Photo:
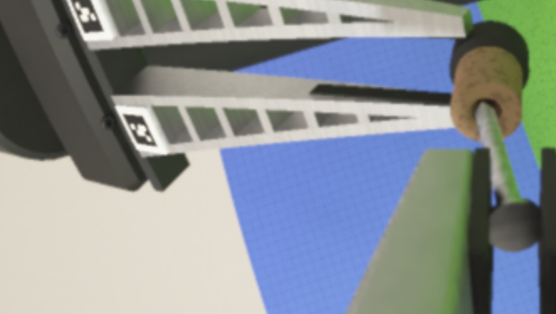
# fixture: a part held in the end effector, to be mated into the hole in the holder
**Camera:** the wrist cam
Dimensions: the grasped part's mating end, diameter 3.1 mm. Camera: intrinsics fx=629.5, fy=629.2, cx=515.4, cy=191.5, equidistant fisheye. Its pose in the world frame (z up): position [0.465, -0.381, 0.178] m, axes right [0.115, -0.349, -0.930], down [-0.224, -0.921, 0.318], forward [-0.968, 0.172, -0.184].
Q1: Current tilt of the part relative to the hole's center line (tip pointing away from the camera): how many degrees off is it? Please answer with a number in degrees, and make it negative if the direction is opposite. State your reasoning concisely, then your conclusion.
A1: Tip at (482, 103)
30 mm back along its center line: (508, 198)
If it were straight, that would be at (472, 231)
The difference has a component of 30.5 px towards the camera
At about 5.98 px/mm, that's 30.5 / 5.98 = 5.1 mm
Its rear end leans asin(5.1 / 30) = 10° that way, so its tip points away from the camera
Answer: 10
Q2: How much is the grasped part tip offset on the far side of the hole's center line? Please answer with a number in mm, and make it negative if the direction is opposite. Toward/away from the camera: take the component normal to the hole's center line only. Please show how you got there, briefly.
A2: Tip at (482, 103), hole at (486, 112)
Gap along the axis ≈ 7.2 mm
Pushed straight in, it lands at (484, 80)
Its miss has a component of 31.8 px towards the camera
Scale that way ≈ 4.83 px/mm
Offset = 31.8 / 4.83 = 6.6 mm
Answer: -6.6
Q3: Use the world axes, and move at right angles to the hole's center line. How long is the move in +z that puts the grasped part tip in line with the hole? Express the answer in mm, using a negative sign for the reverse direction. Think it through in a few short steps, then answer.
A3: Move right ≈ 0.8 mm, along [0.04, -0.40, -0.91]
Move away from the camera ≈ 6.6 mm, along [-0.80, -0.56, 0.21]
z: 0.8 × -0.91 + 6.6 × 0.21 = 0.7 mm
Answer: 0.7
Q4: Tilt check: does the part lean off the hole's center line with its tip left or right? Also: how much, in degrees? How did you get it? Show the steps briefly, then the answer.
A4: Tip at (482, 103)
30 mm back along its center line: (508, 198)
If it were straight, that would be at (472, 231)
The difference has a component of 32.7 px right
At about 8.09 px/mm, that's 32.7 / 8.09 = 4.0 mm
Its rear end leans asin(4.0 / 30) = 8° that way, so its tip points left
Answer: left, 8°
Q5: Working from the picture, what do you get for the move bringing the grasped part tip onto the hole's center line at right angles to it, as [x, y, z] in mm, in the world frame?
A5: [-5.3, -4.0, 0.7]
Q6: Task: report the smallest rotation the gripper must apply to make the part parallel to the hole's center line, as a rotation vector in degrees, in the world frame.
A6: [-6, -8, -7]
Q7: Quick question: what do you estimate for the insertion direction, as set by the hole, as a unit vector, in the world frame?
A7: [-0.59, 0.73, -0.35]
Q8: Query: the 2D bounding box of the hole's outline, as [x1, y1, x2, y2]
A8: [470, 99, 502, 125]
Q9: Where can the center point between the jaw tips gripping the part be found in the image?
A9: (515, 199)
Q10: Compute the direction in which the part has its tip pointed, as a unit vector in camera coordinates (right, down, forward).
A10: [-0.15, -0.51, 0.85]
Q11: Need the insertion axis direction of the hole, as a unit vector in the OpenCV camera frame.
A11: [0.00, -0.65, 0.76]
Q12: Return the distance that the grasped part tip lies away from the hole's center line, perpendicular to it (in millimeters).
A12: 6.6 mm
